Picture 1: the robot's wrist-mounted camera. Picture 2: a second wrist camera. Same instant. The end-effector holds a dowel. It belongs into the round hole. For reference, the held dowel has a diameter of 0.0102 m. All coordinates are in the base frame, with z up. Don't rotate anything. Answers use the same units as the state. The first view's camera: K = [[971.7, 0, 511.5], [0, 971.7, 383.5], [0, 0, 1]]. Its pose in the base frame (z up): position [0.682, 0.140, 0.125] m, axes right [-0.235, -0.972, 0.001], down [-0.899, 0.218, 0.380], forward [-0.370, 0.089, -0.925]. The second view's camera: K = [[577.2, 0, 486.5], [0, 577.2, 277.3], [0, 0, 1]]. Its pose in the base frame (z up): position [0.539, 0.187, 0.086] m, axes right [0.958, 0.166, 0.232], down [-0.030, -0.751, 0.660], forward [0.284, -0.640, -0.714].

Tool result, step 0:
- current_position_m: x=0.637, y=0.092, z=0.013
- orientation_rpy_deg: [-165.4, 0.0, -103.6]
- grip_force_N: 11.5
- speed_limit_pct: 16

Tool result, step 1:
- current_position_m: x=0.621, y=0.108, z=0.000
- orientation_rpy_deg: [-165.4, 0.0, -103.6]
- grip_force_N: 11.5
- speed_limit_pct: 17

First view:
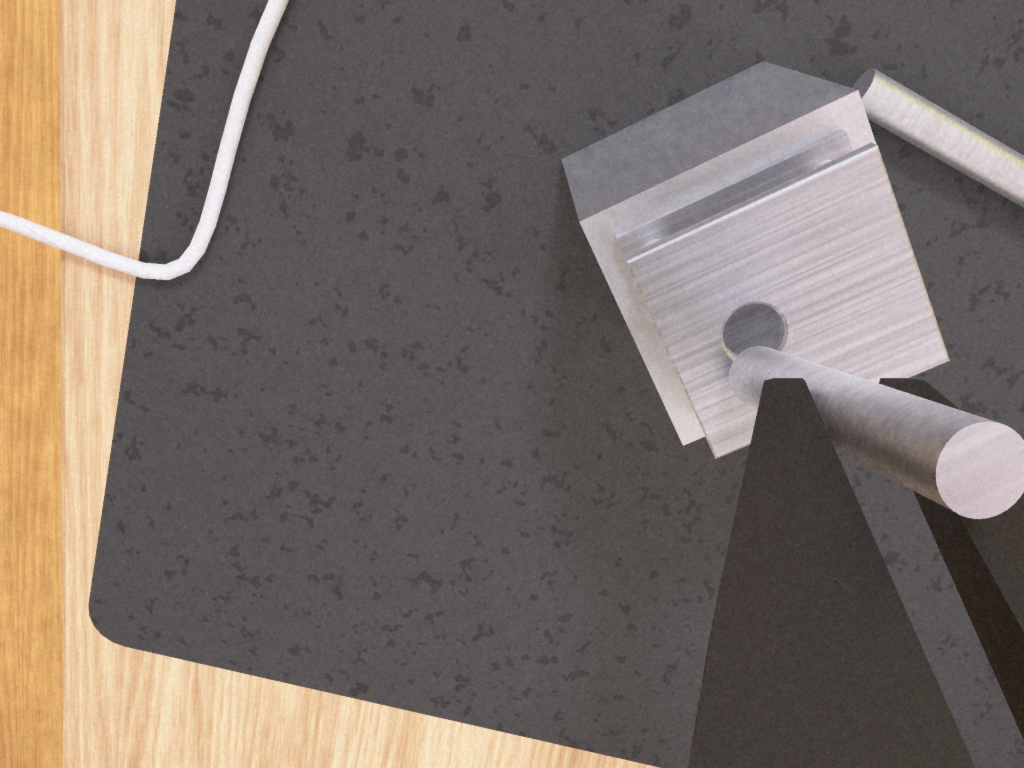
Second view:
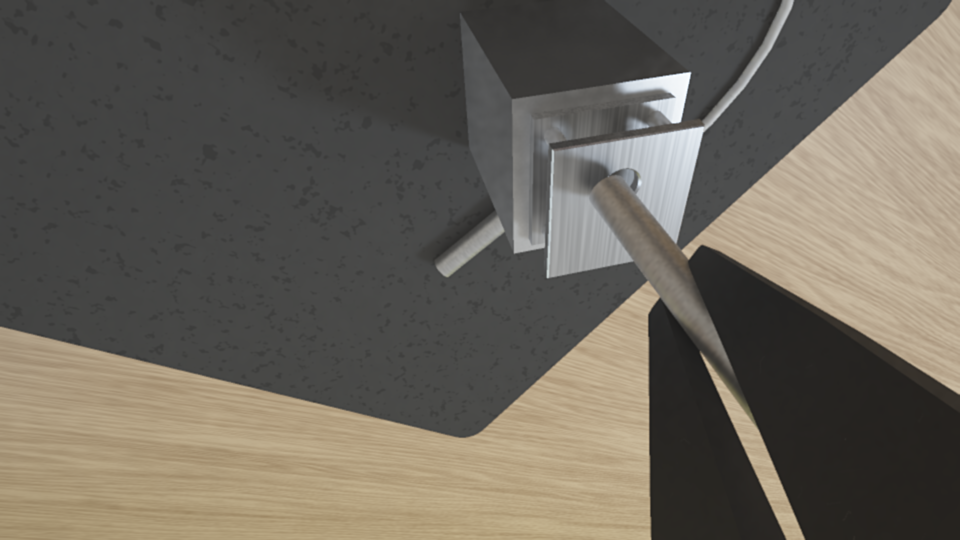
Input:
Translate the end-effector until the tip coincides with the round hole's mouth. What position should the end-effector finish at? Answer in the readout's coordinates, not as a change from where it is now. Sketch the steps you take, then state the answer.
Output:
Now at x=0.621, y=0.108, z=0.000
Move by x=0.006, y=-0.001, z=-0.004
x: 0.621 + 0.006 = 0.627
y: 0.108 - 0.001 = 0.107
z: 0.000 - 0.004 = -0.004
Answer: x=0.627, y=0.107, z=-0.004
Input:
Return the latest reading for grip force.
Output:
11.5 N
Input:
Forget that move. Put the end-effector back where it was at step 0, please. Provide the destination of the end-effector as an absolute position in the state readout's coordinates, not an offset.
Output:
x=0.637, y=0.092, z=0.013
